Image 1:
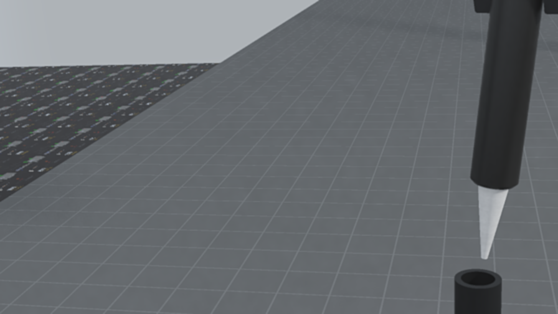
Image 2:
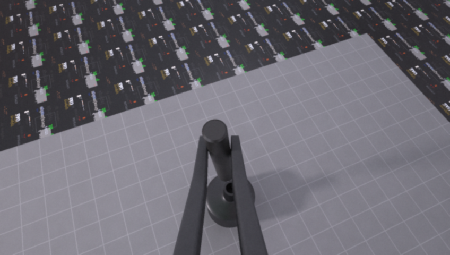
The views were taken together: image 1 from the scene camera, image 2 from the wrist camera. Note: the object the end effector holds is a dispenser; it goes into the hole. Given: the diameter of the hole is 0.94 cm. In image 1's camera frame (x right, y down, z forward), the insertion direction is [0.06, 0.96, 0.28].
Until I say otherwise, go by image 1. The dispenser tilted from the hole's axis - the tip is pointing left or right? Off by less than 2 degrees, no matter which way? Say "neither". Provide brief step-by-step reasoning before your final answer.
Tip at (484,257)
50 mm back along its center line: (507,74)
If it were straight, that would be at (486,74)
The difference has a component of 21.3 px right
At about 4.1 px/mm, that's 21.3 / 4.1 = 5.2 mm
Its rear end leans asin(5.2 / 50) = 6° that way, so its tip points left
Answer: Left
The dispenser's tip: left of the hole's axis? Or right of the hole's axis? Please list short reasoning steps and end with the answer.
Tip at (484,257), hole at (477,278)
Gap along the axis ≈ 8.3 mm
Pushed straight in, it lands at (483,286)
Its miss has a component of 6.0 px right
Scale that way ≈ 3.75 px/mm
Offset = 6.0 / 3.75 = 1.6 mm
Answer: Right
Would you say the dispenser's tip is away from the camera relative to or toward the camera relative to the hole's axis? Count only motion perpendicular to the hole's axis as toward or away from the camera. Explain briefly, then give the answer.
Image 1: tip at (484,257), hole at (477,278)
Image 2: tip at (227,180), hole at (231,187)
Let g be the gap along the axis, d the offset away from image 1's camera, and s the offset to the right in image 1
s ≈ 1.6 mm
In image 1 it looks 5.6 mm out along the axis: 0.91 g + 0.42 d = 5.6
In image 2 it looks 5.5 mm out along the axis: 0.28 g - 0.84 d - 0.48 s = 5.5
Solving: g = 8.3 mm, d = -4.7 mm
Answer: Toward
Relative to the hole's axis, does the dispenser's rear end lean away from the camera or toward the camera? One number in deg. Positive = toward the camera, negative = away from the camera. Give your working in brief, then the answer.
If it were straight, the dispenser would be seen about 67° from end-on
It's seen about 68° from end-on
Its rear end leans 68 - 67 = 1° away from the camera, so its tip points toward the camera
Answer: -1
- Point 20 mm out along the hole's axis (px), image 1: (478,210)
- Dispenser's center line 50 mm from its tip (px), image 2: (222,161)
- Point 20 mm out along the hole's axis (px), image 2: (232,180)
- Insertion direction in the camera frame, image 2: [-0.01, 0.48, 0.88]
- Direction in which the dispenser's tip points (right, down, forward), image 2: [0.07, 0.42, 0.91]
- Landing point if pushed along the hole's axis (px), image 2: (227,183)
